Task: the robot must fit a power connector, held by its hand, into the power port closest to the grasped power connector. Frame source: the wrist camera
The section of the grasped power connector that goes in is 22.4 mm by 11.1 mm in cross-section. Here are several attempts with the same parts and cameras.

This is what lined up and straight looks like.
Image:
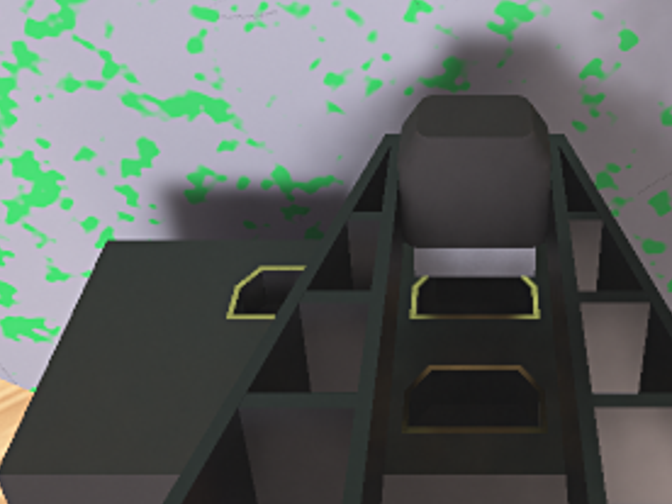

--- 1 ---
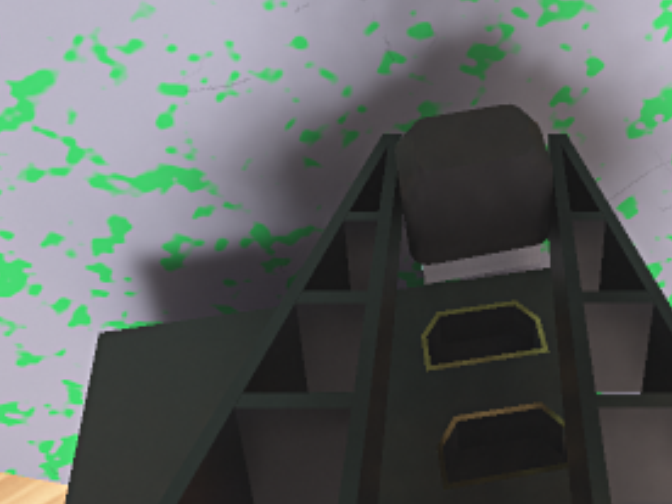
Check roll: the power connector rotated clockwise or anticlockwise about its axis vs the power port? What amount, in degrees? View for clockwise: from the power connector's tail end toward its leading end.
anticlockwise, 1°
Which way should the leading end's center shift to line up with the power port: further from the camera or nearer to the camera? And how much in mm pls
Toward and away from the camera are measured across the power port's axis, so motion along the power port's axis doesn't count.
nearer, 3.6 mm
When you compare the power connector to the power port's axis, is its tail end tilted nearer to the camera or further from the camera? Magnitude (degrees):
nearer, 7°
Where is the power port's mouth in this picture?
(482, 333)
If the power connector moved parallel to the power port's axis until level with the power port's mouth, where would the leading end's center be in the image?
(478, 318)

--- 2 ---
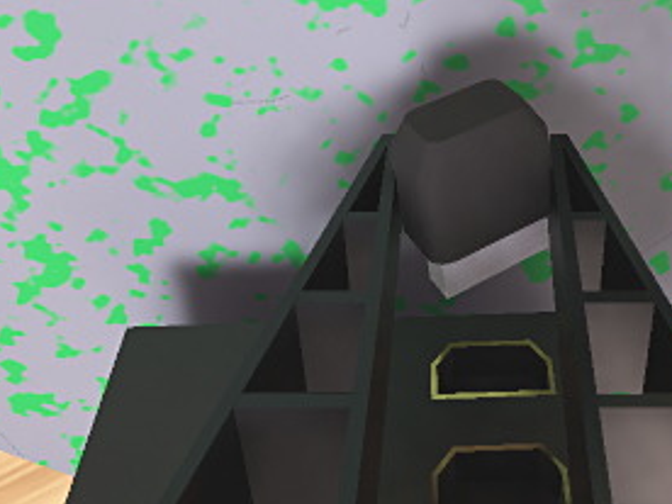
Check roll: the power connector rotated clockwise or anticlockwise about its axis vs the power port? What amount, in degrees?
anticlockwise, 28°
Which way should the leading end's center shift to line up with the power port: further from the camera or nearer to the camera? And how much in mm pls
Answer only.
nearer, 2.0 mm
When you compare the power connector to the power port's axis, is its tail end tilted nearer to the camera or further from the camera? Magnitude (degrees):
further, 3°
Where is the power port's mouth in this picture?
(491, 368)
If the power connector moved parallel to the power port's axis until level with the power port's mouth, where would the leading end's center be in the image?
(483, 360)

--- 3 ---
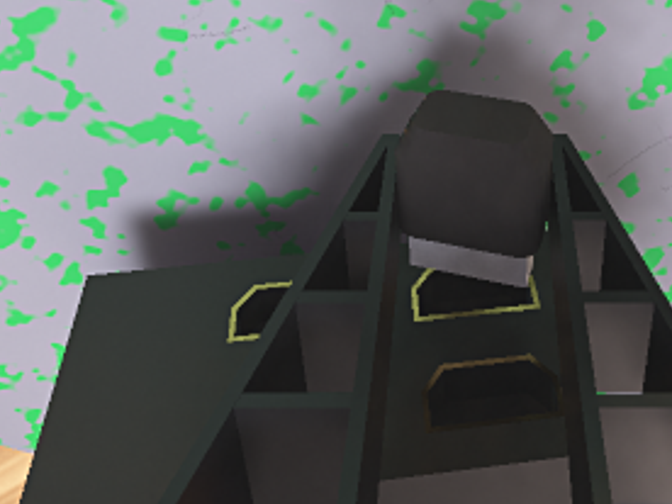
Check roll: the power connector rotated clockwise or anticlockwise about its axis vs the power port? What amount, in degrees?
clockwise, 23°
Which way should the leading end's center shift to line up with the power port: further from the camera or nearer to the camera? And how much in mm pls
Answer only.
further, 2.5 mm
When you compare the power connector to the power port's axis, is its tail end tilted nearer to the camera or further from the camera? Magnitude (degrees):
0°
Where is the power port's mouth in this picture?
(473, 288)
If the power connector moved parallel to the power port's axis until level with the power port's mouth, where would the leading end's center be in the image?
(474, 298)

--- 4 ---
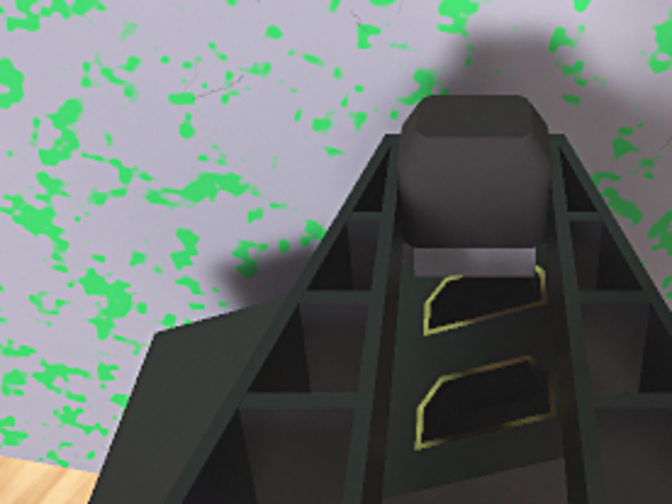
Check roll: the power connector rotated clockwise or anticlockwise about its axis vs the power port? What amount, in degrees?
0°
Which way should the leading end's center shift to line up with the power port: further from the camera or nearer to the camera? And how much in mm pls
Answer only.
nearer, 2.0 mm
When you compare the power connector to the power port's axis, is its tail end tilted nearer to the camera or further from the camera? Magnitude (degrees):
nearer, 9°
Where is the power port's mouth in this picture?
(484, 293)
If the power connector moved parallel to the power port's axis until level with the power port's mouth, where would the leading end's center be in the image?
(488, 282)

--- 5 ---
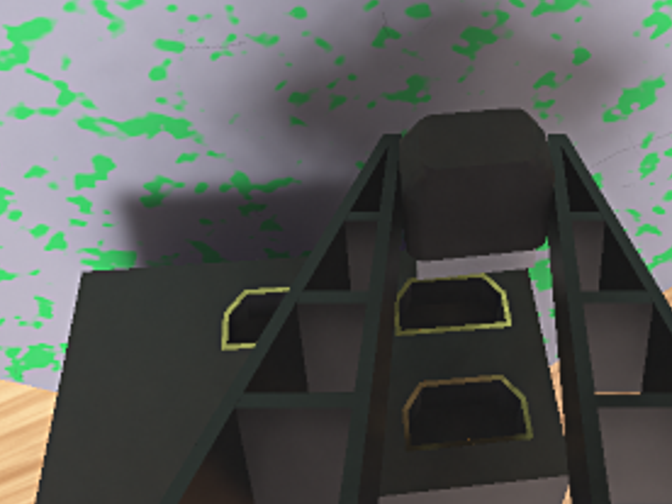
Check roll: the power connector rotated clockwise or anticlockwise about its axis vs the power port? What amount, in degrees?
clockwise, 1°
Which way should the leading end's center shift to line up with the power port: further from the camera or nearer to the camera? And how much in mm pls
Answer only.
further, 3.6 mm
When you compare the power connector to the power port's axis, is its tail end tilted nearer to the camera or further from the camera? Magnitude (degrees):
nearer, 2°
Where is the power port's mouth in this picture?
(450, 302)
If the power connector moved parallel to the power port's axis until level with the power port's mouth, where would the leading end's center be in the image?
(461, 319)

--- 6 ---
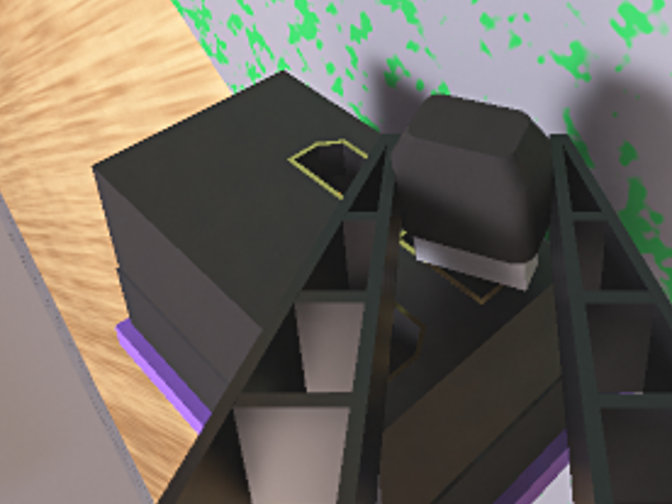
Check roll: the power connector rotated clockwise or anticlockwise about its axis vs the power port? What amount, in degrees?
anticlockwise, 21°
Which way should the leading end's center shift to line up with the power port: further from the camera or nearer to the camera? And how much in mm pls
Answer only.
further, 3.5 mm
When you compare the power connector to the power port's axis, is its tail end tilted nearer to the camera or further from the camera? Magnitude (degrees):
nearer, 4°
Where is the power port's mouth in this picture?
(459, 251)
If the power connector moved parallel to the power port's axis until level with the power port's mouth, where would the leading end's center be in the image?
(480, 265)

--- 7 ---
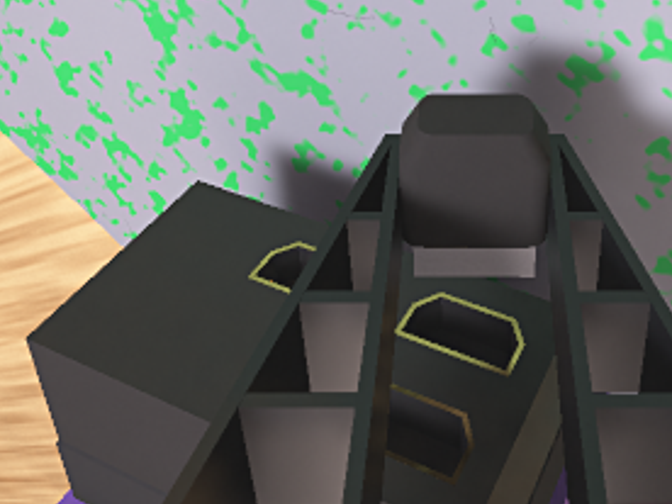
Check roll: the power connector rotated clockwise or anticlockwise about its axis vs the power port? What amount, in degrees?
anticlockwise, 25°
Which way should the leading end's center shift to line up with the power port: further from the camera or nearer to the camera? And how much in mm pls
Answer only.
nearer, 1.6 mm
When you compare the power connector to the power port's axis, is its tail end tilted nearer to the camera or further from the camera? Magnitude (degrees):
0°
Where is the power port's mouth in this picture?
(464, 329)
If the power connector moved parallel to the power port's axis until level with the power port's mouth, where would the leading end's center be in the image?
(473, 323)
